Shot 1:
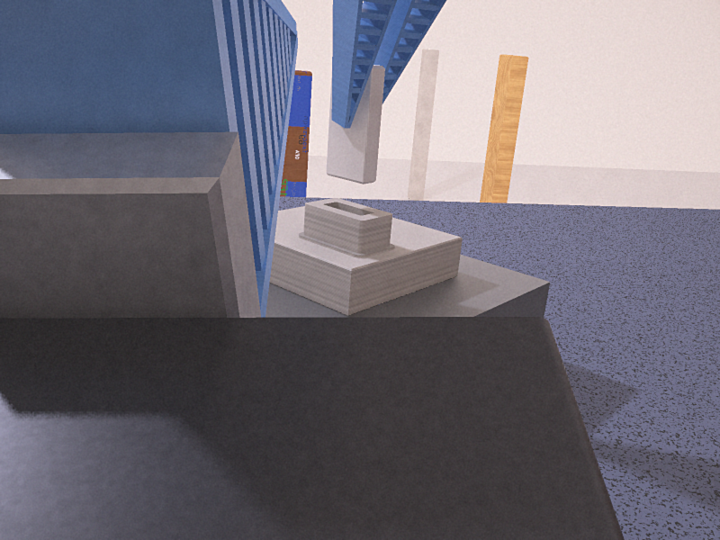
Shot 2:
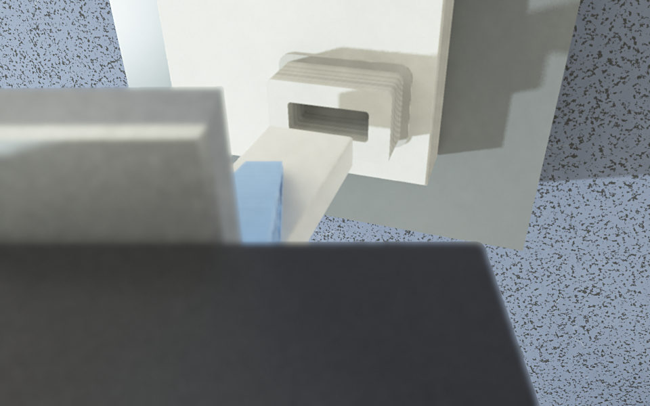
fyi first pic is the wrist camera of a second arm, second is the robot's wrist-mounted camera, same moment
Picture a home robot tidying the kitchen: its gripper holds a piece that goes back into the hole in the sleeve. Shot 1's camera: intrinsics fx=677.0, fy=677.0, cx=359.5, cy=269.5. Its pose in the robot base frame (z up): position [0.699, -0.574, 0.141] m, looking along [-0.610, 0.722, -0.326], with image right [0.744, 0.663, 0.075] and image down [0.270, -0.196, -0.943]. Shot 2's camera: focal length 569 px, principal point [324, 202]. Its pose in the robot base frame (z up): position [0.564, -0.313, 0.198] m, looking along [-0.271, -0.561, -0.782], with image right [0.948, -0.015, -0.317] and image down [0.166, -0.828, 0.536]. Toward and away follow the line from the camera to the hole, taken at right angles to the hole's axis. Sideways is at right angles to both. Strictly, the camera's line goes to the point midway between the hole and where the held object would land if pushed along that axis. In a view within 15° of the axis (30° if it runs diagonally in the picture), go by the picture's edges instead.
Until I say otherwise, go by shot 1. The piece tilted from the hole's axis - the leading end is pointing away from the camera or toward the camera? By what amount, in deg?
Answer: 0.2° toward

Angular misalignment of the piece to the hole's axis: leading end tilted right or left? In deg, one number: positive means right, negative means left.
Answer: 0.2

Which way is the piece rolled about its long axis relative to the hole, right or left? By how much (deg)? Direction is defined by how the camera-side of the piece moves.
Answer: 0.0°
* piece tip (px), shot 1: [350, 179]
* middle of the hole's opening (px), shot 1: [348, 208]
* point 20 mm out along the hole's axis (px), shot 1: [351, 158]
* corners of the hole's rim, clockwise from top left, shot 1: [322, 204], [336, 201], [375, 212], [361, 215]
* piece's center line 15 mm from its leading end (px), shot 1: [353, 140]
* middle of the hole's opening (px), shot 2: [327, 122]
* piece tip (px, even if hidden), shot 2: [311, 144]
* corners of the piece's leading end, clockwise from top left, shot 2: [272, 126], [350, 138], [350, 162], [274, 150]
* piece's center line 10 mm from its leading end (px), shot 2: [295, 165]
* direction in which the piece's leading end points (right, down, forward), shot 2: [0.32, -0.54, 0.78]
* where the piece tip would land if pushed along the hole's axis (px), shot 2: [327, 122]
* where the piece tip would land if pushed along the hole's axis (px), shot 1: [348, 208]
